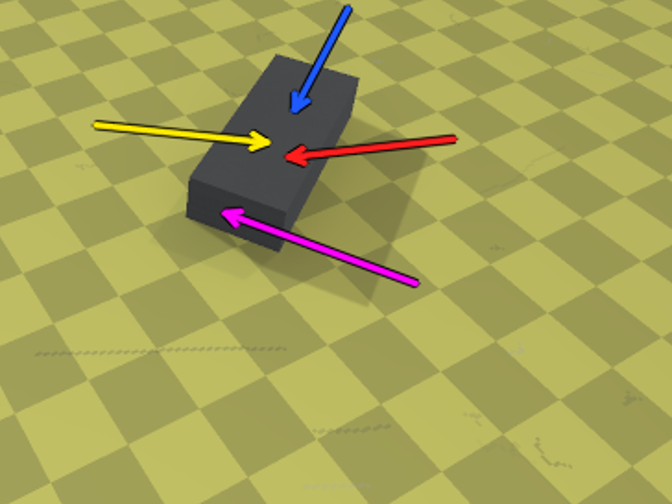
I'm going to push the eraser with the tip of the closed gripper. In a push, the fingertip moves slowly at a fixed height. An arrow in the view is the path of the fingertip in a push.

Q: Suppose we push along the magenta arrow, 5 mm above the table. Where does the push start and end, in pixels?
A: From [415, 283] to [224, 213]

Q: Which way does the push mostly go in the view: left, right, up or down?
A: left

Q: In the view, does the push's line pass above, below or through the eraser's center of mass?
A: Below it

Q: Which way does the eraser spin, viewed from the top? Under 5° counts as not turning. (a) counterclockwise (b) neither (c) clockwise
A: c
